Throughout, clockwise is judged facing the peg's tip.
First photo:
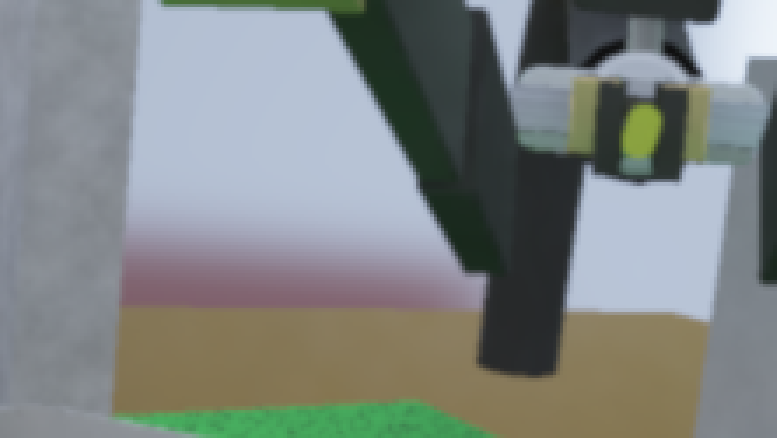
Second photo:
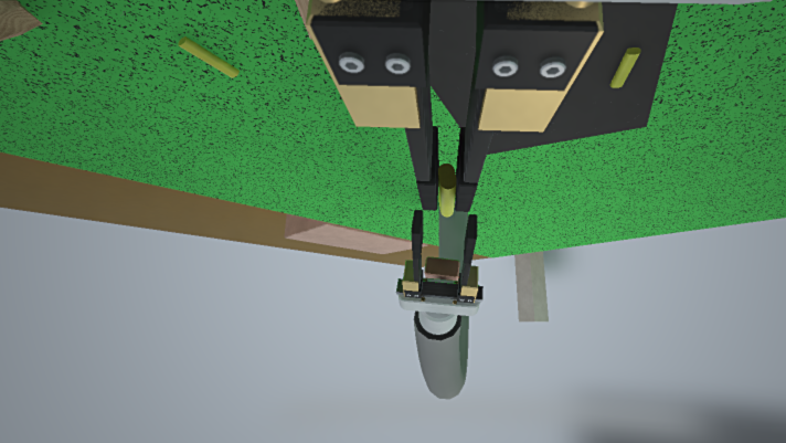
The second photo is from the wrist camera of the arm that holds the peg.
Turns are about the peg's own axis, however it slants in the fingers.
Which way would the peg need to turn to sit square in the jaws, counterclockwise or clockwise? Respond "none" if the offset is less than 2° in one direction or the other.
Counterclockwise

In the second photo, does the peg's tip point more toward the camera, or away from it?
Away
